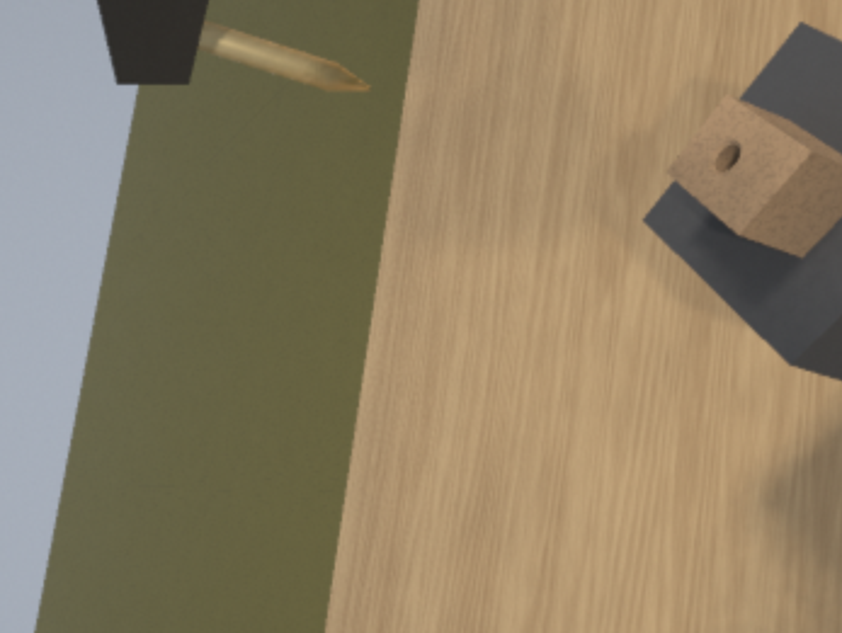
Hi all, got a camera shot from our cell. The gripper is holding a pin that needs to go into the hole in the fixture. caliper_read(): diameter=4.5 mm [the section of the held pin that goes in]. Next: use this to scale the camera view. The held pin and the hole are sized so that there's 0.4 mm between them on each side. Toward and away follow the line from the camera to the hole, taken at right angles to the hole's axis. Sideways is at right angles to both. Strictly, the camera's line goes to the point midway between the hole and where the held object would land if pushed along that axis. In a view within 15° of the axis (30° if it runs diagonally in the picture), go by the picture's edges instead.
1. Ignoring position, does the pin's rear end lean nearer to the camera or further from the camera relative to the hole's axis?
further
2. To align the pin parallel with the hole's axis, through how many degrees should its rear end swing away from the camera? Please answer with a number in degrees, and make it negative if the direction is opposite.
-10.3
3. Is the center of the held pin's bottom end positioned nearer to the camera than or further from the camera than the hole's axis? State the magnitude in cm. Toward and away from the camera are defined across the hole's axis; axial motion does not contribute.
0.63 cm nearer
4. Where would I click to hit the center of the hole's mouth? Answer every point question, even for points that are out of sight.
(724,157)
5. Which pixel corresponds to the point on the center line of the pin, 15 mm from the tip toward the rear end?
(285,61)
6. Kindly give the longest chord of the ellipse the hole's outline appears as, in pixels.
32
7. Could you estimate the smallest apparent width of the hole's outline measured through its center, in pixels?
19
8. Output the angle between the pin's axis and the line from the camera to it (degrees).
77.1
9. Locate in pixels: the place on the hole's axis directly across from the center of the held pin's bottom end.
(380,24)
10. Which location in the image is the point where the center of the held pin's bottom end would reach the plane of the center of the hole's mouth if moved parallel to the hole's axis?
(717,214)
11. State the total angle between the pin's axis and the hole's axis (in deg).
10.6
